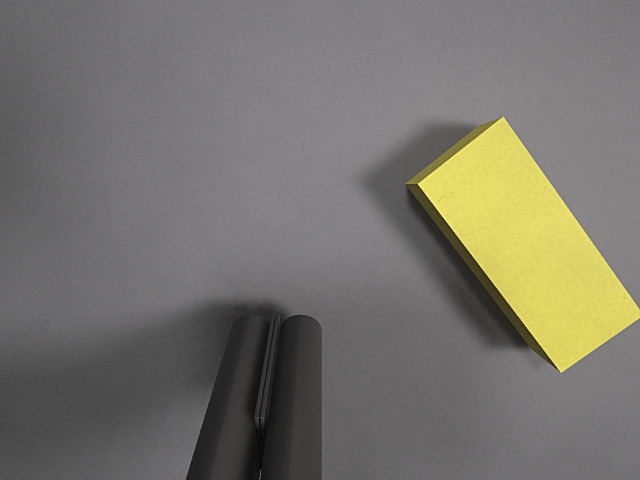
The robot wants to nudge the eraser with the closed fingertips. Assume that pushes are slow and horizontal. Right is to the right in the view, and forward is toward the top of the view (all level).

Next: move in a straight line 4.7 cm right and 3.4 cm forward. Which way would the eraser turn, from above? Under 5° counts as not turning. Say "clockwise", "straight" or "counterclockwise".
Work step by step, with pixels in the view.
The push goes from [278, 344] to [488, 200].
In the view, it goes mostly right.
The center of mass is at [519, 246].
The push's line passes above the center of mass.
Pushing right, above the center of mass, turns it clockwise.
Answer: clockwise
